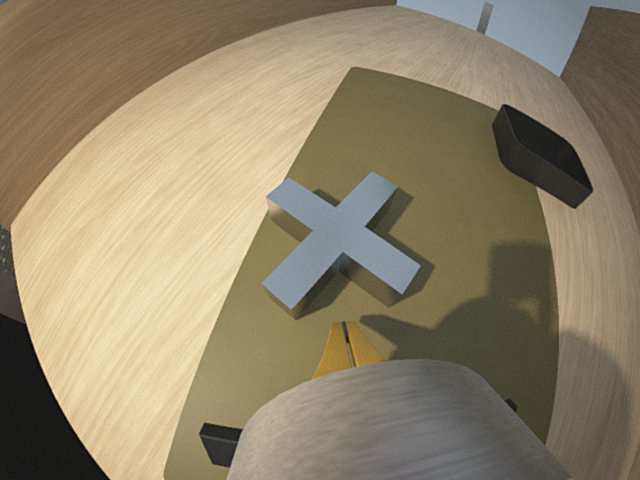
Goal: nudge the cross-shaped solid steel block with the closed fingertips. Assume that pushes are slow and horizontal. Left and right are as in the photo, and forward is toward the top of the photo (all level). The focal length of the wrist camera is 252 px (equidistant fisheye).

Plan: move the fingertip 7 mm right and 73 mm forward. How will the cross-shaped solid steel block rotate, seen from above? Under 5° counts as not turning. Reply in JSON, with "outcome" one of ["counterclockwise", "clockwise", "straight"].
{"outcome": "counterclockwise"}

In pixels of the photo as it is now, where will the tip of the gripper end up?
[349, 221]

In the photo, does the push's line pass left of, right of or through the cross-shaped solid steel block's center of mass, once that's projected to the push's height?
Right of it

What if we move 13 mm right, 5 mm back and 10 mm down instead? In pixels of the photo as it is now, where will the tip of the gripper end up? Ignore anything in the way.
[361, 335]

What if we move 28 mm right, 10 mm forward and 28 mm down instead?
[377, 317]

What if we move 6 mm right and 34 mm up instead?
[364, 311]
